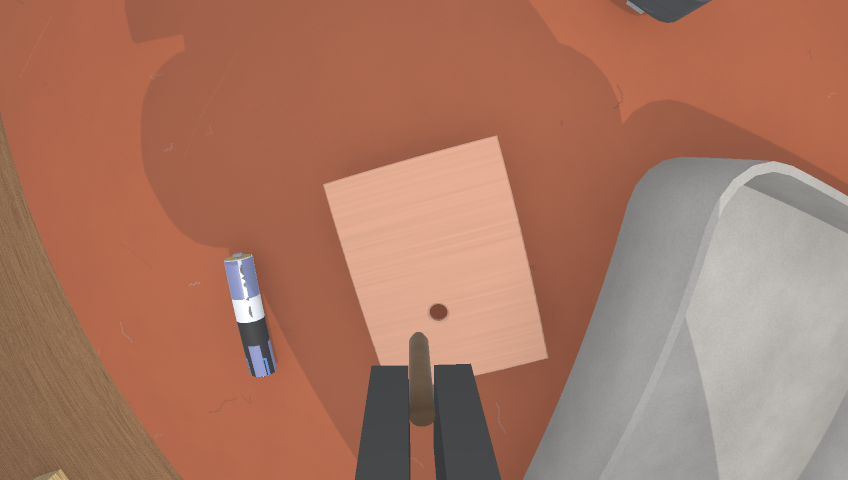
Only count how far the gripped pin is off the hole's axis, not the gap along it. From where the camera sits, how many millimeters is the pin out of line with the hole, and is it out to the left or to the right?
4.3 mm, to the left
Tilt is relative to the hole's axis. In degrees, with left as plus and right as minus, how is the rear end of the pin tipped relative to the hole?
-7°
